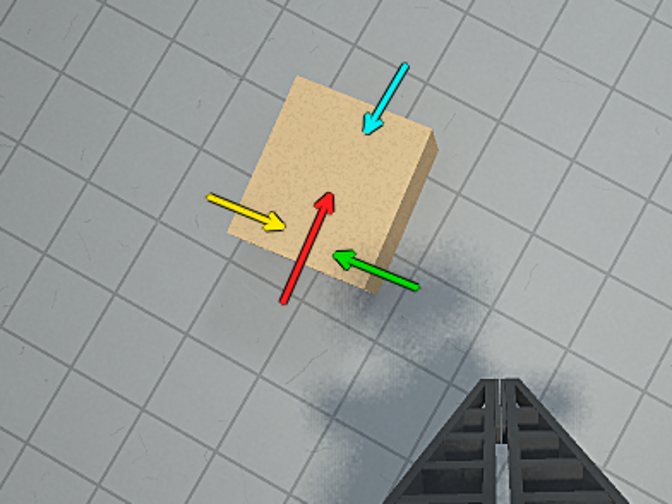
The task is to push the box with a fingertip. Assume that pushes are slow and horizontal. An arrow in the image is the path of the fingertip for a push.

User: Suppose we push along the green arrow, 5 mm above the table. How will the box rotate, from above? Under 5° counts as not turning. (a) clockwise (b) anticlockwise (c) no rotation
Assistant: a
